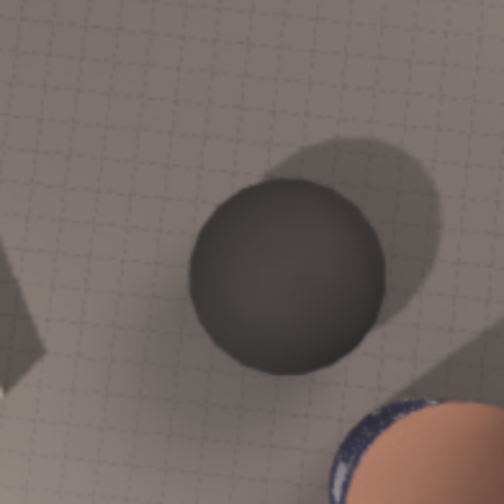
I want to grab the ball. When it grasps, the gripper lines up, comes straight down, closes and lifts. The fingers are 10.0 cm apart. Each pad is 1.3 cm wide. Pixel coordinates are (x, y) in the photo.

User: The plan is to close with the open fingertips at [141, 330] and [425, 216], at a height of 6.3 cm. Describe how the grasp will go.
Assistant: It slips out of the fingers as they lift.
